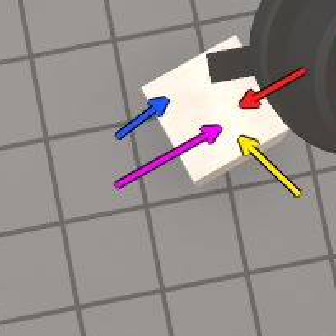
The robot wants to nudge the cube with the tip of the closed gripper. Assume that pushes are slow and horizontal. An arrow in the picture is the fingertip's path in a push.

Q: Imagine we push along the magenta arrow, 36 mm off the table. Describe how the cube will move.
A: It slides, and turns counterclockwise by about 15° (seen from above).
